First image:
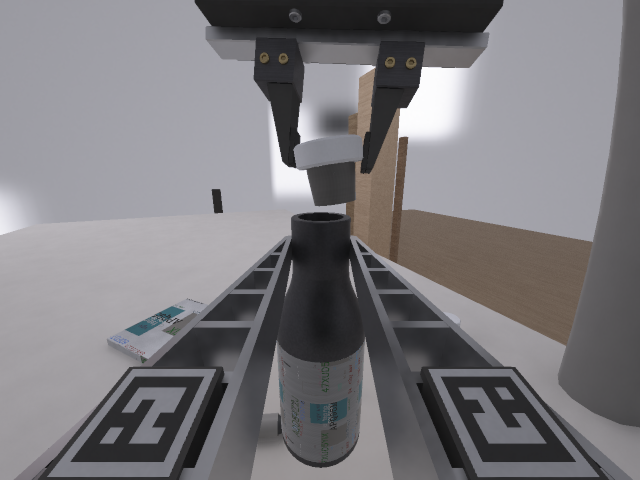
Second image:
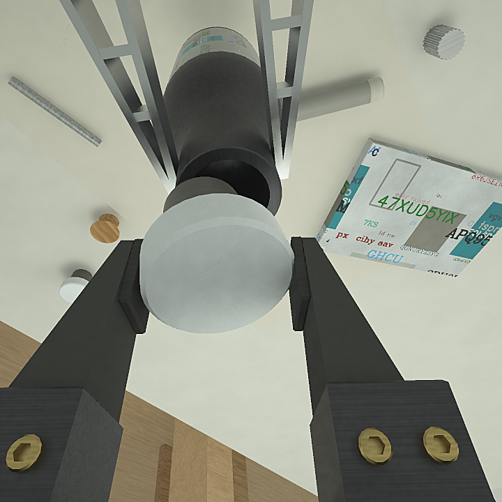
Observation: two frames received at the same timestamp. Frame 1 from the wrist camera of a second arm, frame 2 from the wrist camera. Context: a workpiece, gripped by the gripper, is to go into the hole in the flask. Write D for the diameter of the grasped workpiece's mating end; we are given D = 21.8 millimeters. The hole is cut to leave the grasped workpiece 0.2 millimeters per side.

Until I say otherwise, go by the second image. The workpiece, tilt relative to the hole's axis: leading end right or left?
left
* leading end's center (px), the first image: [335, 202]
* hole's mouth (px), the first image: [320, 216]
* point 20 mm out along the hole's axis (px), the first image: [320, 173]
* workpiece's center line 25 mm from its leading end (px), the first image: [327, 146]
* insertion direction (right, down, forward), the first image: [0.00, 0.96, 0.27]
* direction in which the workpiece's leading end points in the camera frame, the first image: [0.15, 0.96, 0.24]
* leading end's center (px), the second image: [203, 212]
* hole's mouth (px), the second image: [229, 198]
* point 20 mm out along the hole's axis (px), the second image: [233, 243]
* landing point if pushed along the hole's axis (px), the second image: [203, 197]
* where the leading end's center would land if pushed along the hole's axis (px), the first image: [334, 217]
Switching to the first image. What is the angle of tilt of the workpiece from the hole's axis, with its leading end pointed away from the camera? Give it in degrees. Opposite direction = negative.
-1
